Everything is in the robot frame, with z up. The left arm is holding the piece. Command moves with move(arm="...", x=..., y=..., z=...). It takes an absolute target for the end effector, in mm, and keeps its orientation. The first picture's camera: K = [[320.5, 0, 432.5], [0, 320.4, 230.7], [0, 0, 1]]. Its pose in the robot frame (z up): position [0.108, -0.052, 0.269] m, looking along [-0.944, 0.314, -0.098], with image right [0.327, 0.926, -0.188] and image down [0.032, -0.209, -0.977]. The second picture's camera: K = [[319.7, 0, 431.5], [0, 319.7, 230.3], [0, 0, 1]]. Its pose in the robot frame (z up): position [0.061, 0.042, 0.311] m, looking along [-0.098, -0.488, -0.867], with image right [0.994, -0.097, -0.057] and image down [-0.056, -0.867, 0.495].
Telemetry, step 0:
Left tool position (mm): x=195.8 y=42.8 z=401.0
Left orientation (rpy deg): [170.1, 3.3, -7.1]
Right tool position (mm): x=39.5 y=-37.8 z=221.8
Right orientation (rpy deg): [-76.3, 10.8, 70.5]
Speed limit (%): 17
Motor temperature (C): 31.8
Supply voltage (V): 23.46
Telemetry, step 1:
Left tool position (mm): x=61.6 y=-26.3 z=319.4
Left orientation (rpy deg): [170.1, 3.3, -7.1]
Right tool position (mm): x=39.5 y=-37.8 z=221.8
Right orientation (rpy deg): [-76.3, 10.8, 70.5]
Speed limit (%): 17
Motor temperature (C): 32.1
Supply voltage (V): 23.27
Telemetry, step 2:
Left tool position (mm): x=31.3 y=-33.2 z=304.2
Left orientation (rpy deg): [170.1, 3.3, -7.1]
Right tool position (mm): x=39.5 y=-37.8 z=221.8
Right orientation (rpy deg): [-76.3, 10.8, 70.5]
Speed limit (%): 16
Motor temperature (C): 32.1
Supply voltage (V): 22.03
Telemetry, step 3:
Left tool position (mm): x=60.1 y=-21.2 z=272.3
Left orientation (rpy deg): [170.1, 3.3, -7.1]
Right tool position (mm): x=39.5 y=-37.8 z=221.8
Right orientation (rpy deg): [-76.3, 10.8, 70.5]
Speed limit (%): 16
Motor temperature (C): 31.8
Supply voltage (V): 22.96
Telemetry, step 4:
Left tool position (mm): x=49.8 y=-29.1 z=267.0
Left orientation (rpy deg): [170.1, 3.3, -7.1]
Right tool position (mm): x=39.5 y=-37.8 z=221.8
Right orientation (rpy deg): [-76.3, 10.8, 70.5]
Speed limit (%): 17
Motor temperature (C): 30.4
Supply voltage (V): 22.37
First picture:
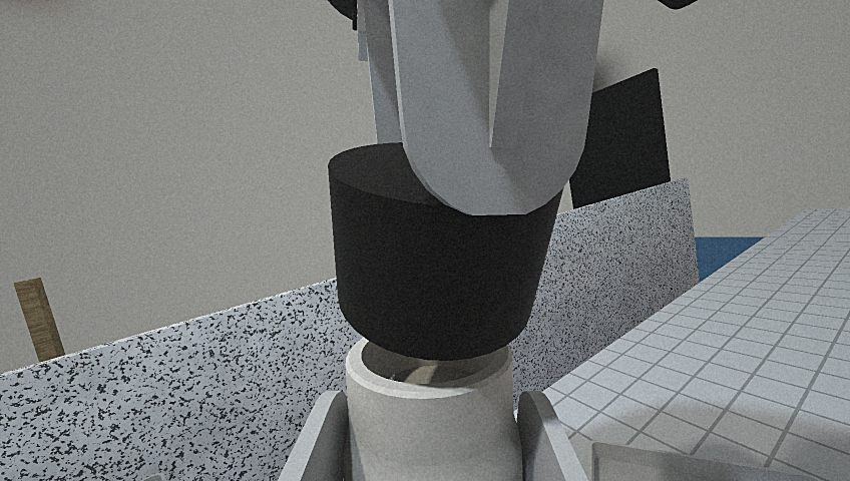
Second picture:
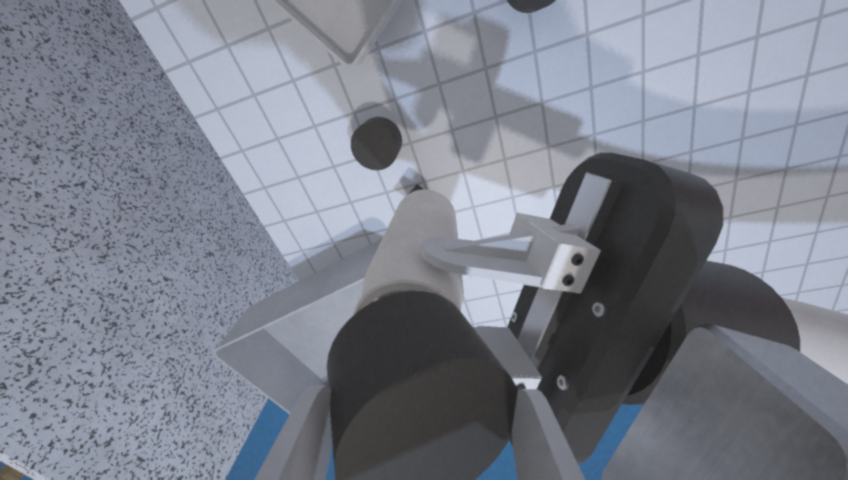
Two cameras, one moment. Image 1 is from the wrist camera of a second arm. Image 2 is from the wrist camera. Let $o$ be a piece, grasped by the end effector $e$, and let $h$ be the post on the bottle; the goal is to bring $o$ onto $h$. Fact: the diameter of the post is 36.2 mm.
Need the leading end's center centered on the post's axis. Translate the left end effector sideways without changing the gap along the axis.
move(arm="left", x=49.4, y=-30.9, z=267.3)
